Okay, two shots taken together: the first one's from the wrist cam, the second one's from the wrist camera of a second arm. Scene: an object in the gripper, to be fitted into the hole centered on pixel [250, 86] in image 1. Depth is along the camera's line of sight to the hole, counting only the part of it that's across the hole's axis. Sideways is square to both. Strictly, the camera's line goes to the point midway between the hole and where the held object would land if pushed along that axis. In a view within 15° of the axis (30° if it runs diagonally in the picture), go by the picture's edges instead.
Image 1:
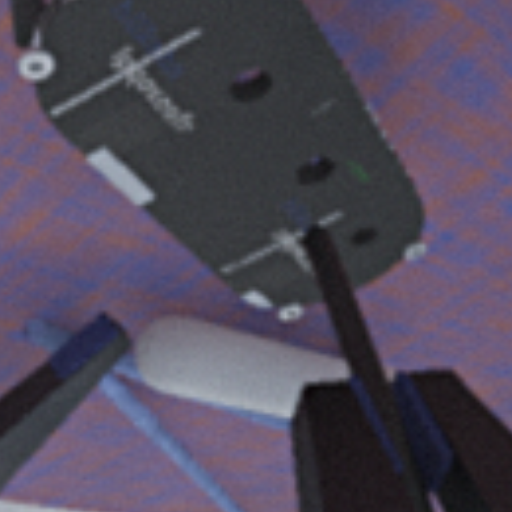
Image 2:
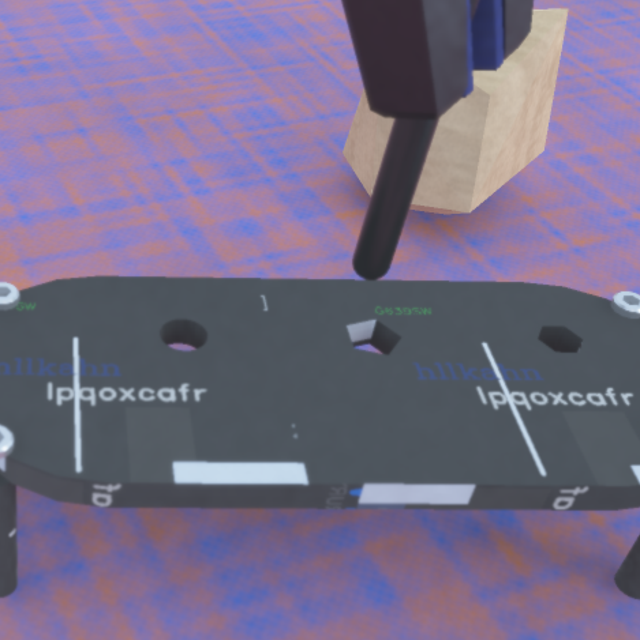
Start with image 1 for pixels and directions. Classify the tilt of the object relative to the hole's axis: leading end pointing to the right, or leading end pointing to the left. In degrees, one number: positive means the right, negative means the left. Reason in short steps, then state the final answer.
Leading end at [312, 228]
30 mm back along its center line: [380, 410]
If it were straight, that would be at [370, 410]
The difference has a component of 9.9 px to the right
At about 7.75 px/mm, that's 9.9 / 7.75 = 1.3 mm
Its back end leans asin(1.3 / 30) = 2° that way, so its leading end points to the left
So: -2
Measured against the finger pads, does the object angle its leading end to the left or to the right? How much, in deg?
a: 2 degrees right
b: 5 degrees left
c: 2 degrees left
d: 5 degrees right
b
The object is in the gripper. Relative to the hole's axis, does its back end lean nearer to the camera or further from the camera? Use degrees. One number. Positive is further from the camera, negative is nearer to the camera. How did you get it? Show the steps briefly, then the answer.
If it were straight, the object would be seen about 58° from end-on
It's seen about 60° from end-on
Its back end leans 60 - 58 = 2° further from the camera, so its leading end points nearer to the camera
So: 2
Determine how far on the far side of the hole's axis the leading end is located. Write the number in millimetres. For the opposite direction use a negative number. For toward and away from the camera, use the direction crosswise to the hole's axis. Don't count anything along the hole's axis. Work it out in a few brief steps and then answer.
Image 1: leading end at [312, 228], hole at [250, 86]
Image 2: leading end at [366, 276], hole at [183, 334]
Let g be the gap along the axis, d the offset away from image 1's camera, and s the offset to the right in image 1
s ≈ 1.4 mm
In image 1 it looks 22.8 mm out along the axis: 0.74 g + 0.67 d - 0.01 s = 22.8
In image 2 it looks 20.9 mm across the axis (right is positive): 1.0 d + 0.03 s = 20.9
Solving: g = 11.9 mm, d = 20.9 mm
So: 20.9
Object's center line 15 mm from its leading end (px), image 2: [401, 167]
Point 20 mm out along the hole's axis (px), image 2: [200, 204]
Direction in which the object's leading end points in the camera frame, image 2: [-0.09, 0.76, 0.64]
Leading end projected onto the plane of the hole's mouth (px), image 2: [347, 350]
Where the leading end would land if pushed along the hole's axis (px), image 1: [290, 167]
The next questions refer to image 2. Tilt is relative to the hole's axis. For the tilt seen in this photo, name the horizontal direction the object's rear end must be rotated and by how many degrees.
Left, 2°
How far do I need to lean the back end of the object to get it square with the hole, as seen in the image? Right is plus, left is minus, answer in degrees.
-2°
